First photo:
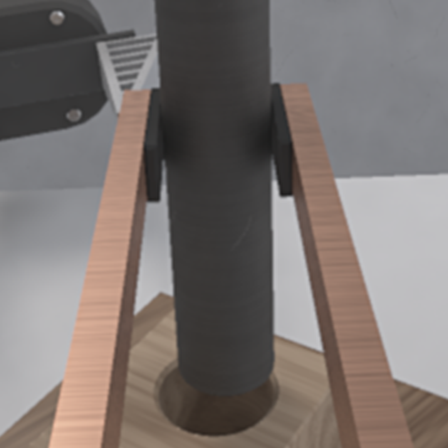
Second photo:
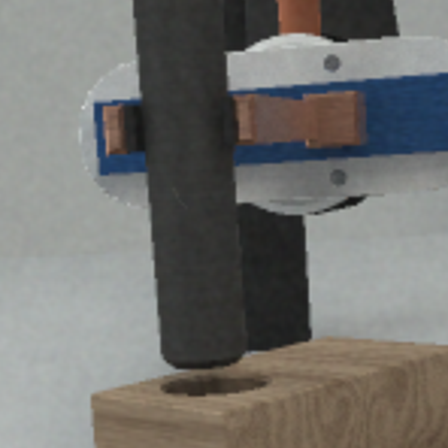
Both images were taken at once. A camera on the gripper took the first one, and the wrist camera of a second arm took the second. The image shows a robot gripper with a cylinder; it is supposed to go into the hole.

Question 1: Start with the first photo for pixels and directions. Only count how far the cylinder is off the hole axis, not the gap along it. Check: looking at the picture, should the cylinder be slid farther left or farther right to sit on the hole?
Farther left
